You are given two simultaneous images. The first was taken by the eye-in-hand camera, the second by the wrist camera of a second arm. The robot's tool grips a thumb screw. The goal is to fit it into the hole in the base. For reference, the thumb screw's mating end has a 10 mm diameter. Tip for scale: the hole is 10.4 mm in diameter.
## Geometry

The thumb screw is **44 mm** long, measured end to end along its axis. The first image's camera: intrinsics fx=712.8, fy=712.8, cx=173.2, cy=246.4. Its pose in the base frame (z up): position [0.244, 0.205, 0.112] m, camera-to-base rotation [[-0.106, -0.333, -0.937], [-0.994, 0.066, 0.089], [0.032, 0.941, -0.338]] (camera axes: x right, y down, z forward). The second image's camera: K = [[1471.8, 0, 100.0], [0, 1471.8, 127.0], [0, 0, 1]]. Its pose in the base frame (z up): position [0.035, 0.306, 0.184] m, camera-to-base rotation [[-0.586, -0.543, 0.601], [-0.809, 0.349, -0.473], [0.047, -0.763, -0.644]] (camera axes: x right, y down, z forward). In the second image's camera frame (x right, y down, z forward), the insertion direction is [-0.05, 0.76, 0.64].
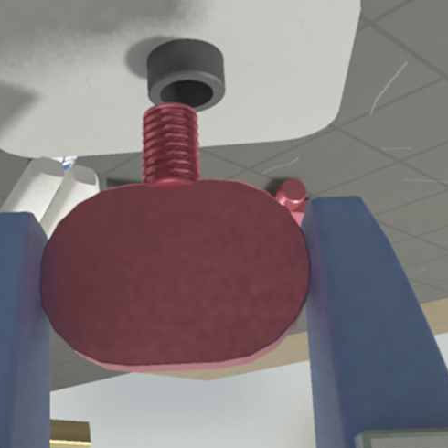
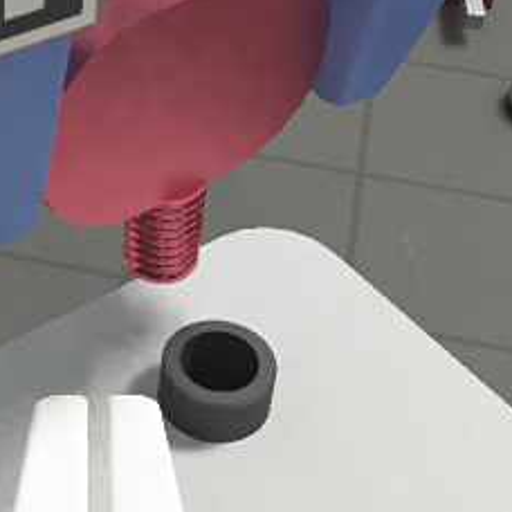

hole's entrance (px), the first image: (186, 94)
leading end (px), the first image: (169, 116)
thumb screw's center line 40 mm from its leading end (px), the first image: (175, 343)
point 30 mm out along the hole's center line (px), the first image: (193, 240)
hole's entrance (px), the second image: (219, 361)
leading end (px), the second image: (159, 258)
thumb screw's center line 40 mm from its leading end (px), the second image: (184, 6)
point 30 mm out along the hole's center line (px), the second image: (245, 191)
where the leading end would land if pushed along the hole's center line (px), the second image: (153, 315)
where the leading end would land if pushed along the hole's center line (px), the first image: (168, 62)
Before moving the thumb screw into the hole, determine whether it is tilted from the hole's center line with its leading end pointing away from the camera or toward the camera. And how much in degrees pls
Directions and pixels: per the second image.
0°
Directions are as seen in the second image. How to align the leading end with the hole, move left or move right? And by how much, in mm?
right, 9 mm
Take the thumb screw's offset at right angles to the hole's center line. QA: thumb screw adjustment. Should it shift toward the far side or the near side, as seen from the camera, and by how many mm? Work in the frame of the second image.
Near side, 6 mm
